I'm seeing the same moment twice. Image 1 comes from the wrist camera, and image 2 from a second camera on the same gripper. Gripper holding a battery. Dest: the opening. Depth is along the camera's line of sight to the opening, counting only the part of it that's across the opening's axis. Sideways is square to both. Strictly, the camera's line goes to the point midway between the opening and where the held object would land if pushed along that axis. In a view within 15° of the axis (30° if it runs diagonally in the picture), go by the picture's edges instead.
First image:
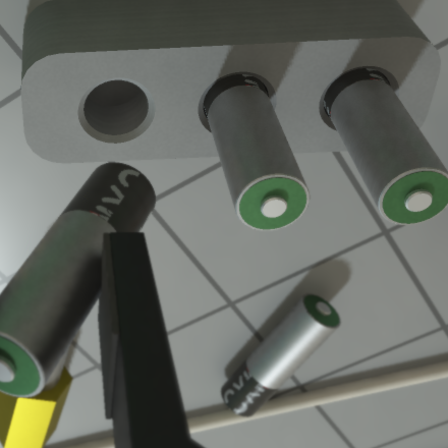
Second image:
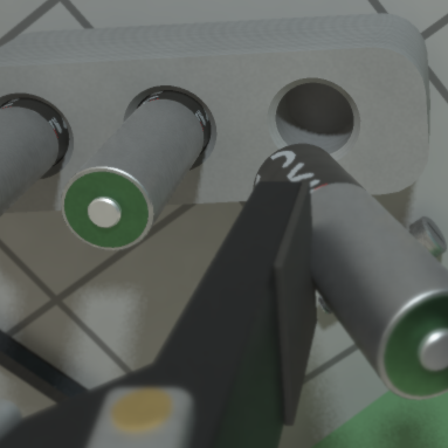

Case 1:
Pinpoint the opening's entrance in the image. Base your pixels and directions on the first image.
[116, 111]
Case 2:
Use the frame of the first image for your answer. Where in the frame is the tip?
[122, 191]
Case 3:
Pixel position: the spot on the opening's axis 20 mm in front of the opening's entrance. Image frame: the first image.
[123, 162]
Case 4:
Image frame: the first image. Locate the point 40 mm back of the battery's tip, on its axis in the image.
[32, 323]
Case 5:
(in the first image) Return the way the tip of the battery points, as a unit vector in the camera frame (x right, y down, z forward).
[0.45, -0.55, 0.71]
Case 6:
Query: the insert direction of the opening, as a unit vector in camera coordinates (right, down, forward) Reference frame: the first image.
[0.00, -0.62, 0.79]
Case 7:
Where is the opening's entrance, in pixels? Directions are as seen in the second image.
[313, 122]
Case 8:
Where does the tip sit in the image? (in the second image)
[296, 184]
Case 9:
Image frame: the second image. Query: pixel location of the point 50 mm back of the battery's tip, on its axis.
[436, 346]
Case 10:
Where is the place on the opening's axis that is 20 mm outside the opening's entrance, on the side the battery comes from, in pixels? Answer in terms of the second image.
[298, 162]
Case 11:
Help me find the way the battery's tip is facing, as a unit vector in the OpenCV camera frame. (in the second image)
[-0.45, -0.31, 0.84]
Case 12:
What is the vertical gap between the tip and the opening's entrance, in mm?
30 mm
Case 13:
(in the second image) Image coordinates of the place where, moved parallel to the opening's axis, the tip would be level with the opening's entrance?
[318, 121]
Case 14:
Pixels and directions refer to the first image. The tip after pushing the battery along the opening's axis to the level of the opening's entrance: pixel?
[112, 112]
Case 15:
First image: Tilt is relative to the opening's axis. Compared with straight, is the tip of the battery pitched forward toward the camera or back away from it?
The tip is pitched back away from the camera.
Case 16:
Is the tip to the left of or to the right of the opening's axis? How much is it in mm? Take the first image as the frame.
left, 1 mm
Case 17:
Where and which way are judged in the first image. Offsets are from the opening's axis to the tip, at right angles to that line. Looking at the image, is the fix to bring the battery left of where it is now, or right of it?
The fix is to bring it right.
